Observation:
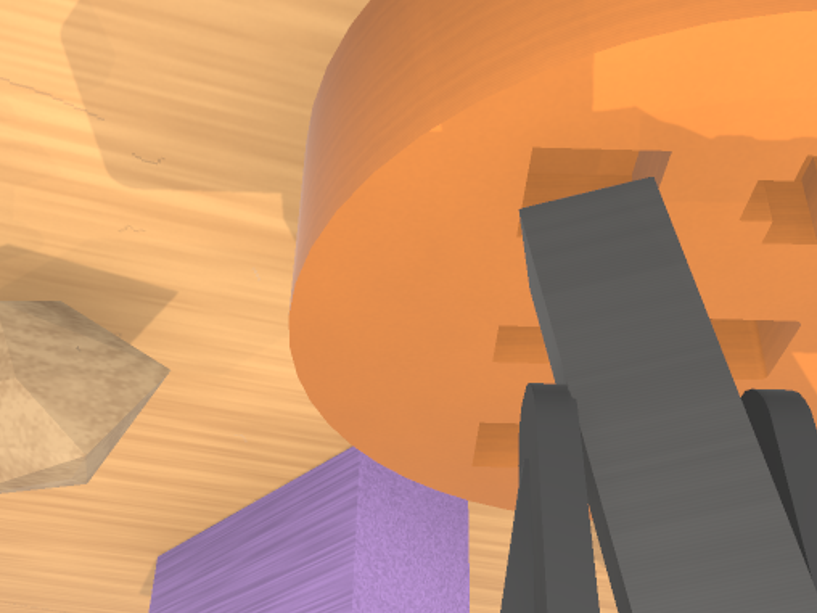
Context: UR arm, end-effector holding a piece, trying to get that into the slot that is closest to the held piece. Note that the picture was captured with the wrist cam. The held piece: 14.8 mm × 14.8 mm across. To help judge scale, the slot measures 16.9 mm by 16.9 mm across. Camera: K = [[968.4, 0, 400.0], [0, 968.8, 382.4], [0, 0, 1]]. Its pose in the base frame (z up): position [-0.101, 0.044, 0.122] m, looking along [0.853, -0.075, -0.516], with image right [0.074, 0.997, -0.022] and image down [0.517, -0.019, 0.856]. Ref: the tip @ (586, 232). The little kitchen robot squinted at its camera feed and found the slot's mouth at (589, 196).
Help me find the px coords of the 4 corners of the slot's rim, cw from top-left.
(532, 147), (672, 151), (640, 240), (516, 237)
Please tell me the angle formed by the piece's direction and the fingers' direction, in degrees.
10
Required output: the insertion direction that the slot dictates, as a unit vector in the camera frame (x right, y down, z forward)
[0.02, -0.86, 0.52]
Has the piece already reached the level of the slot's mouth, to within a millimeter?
No
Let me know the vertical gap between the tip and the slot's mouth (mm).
13
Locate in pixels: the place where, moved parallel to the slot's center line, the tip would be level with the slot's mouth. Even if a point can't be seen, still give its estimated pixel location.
(578, 150)
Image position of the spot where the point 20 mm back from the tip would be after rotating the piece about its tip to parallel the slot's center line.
(601, 381)
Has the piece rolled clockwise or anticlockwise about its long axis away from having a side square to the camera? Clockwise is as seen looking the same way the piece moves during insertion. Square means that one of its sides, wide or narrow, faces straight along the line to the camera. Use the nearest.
Clockwise
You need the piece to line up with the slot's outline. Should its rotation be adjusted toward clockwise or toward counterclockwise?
It should be adjusted toward clockwise.
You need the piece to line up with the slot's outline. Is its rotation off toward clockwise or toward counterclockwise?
It's off toward counterclockwise.
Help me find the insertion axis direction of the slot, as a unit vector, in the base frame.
[0.00, 0.00, -1.00]
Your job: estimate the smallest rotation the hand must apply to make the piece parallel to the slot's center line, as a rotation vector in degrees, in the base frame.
[10, 1, 0]
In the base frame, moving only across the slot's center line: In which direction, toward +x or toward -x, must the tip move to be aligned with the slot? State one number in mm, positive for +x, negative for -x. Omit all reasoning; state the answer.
8
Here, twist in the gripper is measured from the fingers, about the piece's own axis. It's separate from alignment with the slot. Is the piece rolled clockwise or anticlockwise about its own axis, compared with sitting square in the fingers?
Anticlockwise
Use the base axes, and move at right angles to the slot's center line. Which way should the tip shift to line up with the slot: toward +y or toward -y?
+y
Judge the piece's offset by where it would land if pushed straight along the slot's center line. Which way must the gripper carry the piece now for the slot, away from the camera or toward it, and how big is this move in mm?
Away from the camera, 9 mm.
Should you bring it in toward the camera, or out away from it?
Out away from it
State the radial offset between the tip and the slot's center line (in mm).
9
